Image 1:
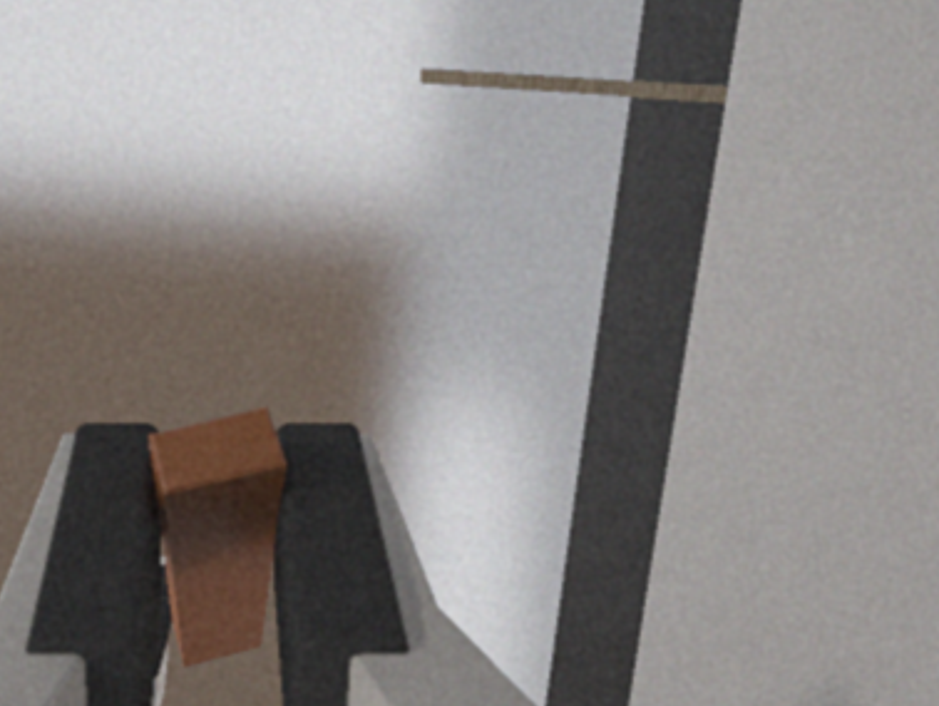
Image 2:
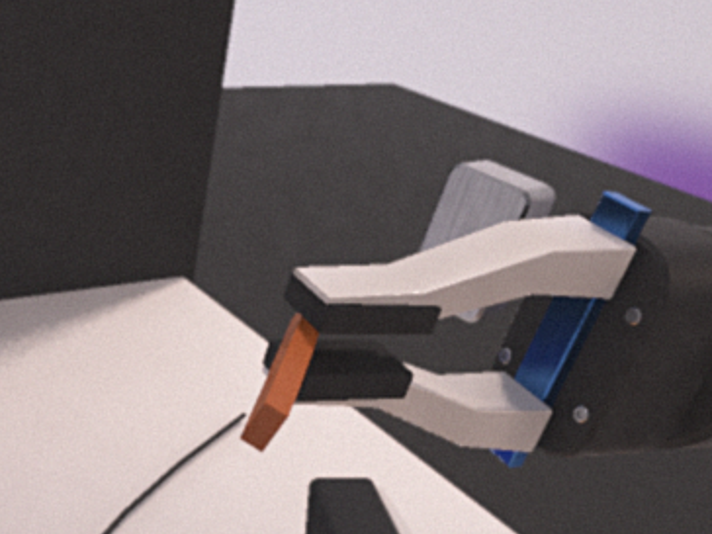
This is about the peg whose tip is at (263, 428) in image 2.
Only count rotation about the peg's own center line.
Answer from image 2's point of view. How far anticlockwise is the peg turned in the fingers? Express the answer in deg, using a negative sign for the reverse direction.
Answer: -15
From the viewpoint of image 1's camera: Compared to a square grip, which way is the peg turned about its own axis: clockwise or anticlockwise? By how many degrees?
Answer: anticlockwise, 15°
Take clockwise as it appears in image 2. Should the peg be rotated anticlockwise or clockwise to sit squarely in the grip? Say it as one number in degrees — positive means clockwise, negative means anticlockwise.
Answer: -15
